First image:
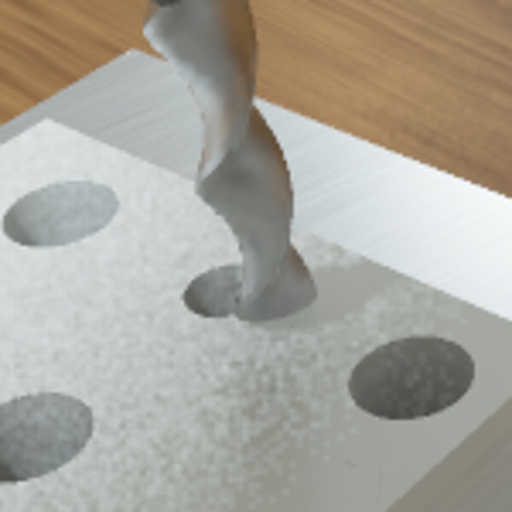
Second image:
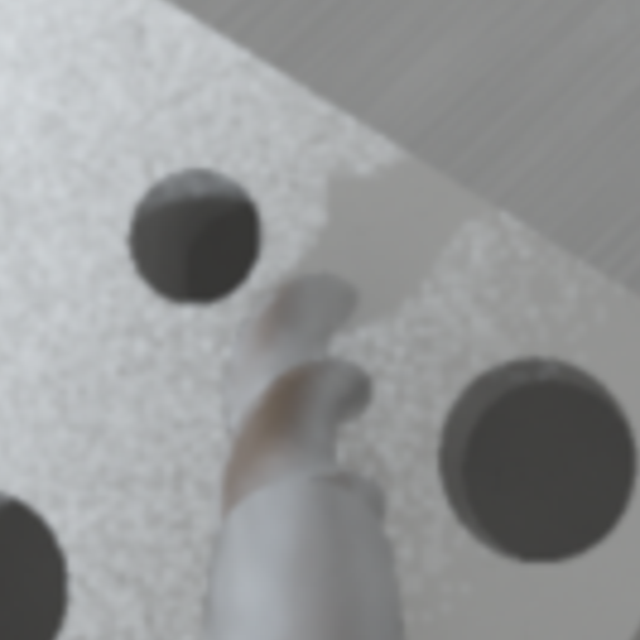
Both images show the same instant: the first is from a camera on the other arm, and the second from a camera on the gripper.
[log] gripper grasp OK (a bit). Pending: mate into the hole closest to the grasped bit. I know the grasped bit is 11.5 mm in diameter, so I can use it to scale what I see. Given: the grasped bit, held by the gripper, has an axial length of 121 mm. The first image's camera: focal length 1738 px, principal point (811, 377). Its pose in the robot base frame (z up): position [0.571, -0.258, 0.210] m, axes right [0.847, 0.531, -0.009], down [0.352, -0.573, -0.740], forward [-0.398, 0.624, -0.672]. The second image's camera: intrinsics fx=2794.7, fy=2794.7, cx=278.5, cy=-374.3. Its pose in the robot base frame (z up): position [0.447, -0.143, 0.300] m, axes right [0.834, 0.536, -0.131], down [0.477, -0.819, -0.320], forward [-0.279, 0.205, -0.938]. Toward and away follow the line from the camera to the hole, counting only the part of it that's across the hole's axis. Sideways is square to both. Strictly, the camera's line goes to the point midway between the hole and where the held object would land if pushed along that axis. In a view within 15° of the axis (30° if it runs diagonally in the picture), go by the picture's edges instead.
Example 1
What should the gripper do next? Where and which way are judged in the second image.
Tilt the bit's rear end 7° to the left and 18° toward the top of the picture, pivoting on its leading end. Move the bit 9.4 mm to the left and 7.4 mm toward the top of the picture. Then push it straight in.
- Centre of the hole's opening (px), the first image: (226, 290)
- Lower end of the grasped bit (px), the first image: (276, 303)
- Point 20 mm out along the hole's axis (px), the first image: (191, 175)
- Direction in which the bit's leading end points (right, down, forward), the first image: [-0.12, 0.49, 0.86]
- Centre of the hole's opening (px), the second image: (195, 236)
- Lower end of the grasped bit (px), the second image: (296, 318)
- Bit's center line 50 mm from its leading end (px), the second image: (300, 490)
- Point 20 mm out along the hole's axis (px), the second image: (156, 208)
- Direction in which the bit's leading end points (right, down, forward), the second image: [0.00, 0.02, 1.00]
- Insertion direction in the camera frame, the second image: [0.13, 0.32, 0.94]
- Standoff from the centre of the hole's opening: 3.7 mm
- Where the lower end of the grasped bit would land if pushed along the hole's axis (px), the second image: (302, 322)
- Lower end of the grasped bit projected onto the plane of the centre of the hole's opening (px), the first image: (281, 323)
